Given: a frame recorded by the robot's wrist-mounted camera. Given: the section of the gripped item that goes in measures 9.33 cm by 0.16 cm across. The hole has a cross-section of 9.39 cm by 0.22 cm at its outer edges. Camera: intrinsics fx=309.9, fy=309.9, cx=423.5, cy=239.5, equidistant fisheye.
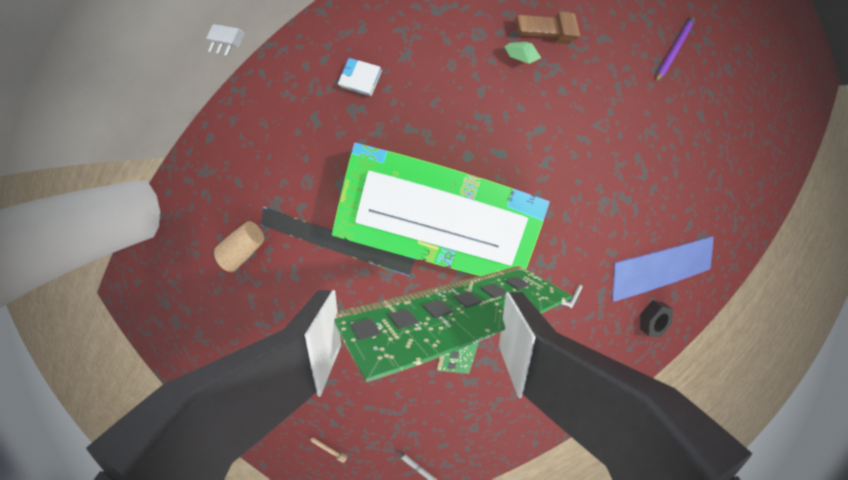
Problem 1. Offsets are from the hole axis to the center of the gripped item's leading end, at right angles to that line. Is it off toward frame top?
No
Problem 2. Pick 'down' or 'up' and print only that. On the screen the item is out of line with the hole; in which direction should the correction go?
up
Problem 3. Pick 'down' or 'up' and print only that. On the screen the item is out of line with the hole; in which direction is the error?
down
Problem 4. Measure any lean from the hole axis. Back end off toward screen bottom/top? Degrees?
Toward screen bottom, 8°
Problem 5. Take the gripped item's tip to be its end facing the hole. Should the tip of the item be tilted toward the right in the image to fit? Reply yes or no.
yes
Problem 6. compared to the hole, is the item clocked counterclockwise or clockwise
counterclockwise
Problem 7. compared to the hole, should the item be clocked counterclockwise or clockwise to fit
clockwise
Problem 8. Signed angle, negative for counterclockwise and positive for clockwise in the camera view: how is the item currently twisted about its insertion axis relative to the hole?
-15°
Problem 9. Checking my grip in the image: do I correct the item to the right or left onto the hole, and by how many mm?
Right, 1.6 mm
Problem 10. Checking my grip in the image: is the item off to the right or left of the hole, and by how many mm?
Left, 1.6 mm
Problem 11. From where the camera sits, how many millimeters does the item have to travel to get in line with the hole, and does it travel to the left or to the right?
1.6 mm, to the right
